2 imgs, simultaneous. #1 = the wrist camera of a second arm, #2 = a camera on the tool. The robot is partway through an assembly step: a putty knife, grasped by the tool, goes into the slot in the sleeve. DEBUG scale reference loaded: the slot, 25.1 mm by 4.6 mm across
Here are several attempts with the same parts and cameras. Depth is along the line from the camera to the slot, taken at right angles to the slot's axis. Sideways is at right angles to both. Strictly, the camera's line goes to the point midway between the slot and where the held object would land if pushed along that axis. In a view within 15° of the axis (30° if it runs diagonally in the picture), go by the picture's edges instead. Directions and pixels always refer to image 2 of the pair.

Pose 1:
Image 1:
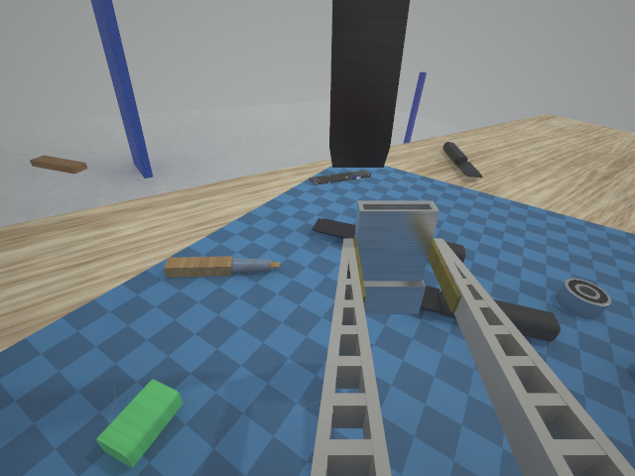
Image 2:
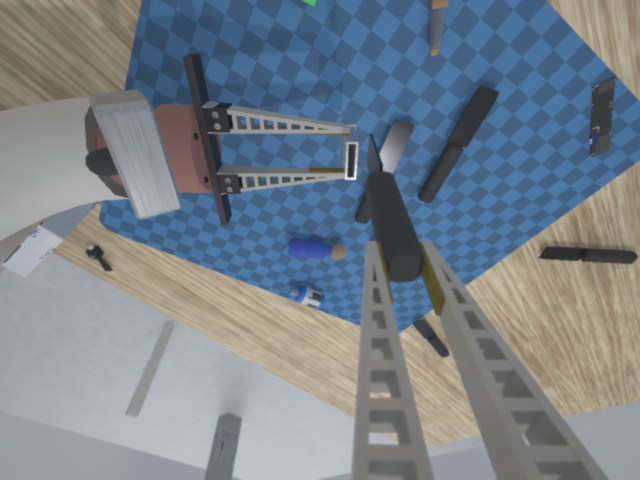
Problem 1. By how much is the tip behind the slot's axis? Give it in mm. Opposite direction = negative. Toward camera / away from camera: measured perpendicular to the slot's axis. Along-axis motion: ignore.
-10.9
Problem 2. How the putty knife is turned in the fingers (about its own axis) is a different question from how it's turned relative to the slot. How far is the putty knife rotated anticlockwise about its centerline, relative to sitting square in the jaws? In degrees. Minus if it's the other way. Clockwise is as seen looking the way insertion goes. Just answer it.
0

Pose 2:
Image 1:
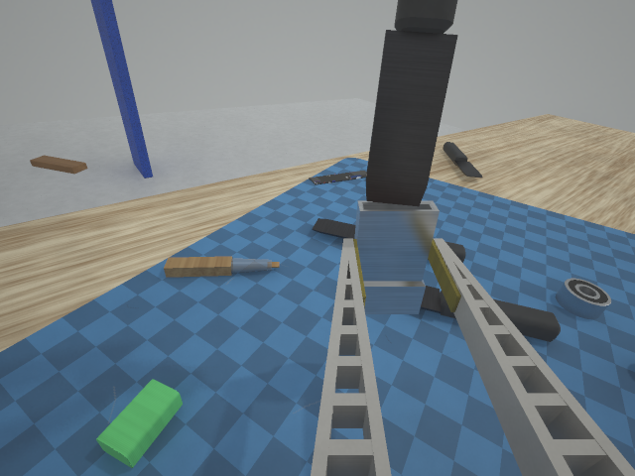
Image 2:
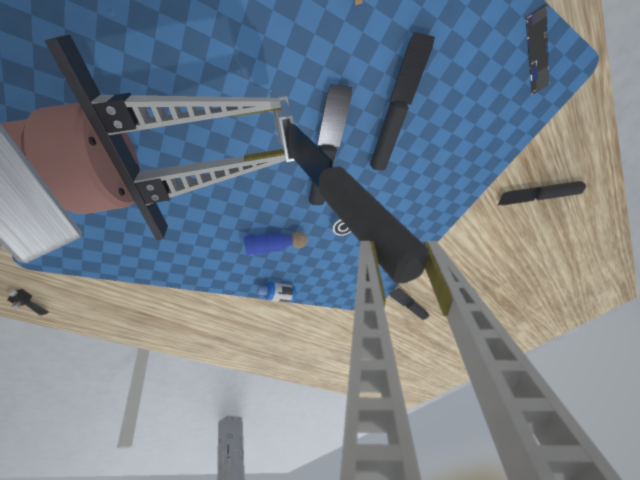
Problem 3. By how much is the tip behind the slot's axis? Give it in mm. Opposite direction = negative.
-1.9
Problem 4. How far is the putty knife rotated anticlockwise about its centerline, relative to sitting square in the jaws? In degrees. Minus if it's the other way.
-2

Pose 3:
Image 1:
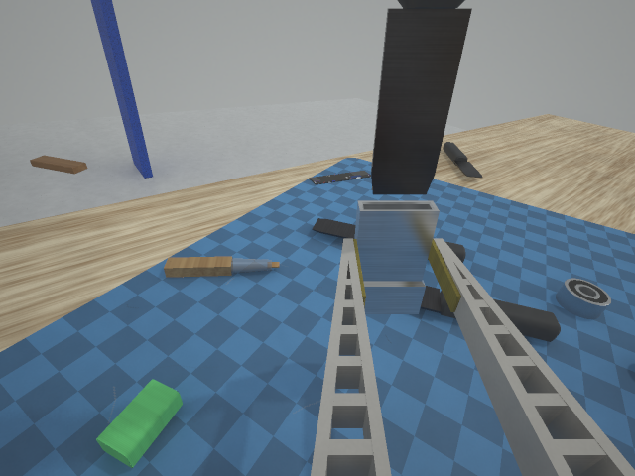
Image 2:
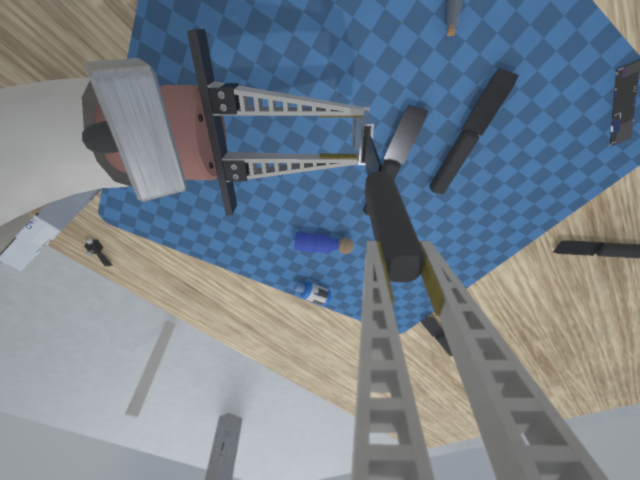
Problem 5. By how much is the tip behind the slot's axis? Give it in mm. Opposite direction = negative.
0.0
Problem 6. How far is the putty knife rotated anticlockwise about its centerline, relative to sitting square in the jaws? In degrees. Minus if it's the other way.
0

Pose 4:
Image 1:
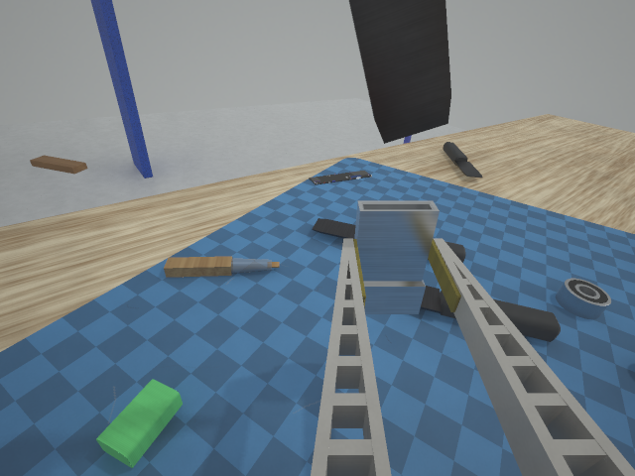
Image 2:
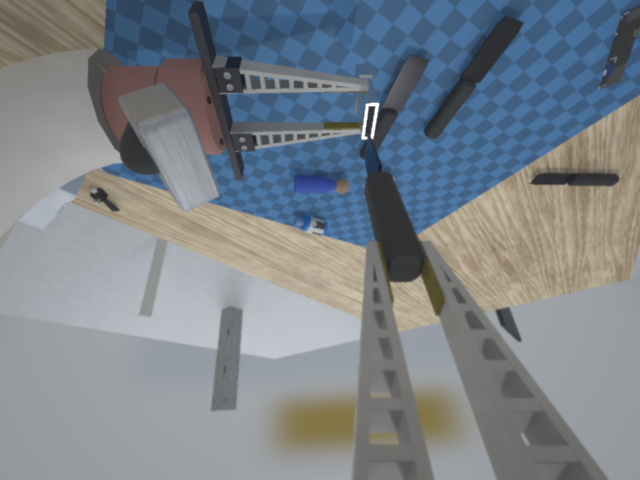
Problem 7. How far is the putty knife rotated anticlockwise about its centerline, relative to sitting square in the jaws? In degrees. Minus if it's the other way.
0
